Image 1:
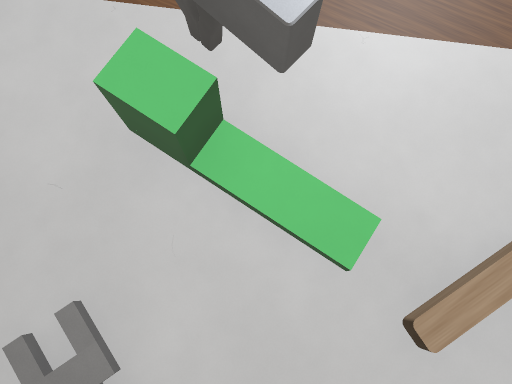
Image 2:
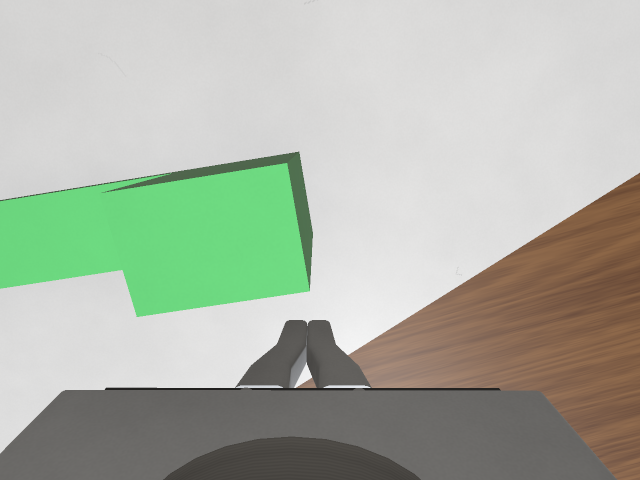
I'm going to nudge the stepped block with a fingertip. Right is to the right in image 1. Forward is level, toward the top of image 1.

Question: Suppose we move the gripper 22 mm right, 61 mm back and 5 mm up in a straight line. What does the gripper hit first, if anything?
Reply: The stepped block
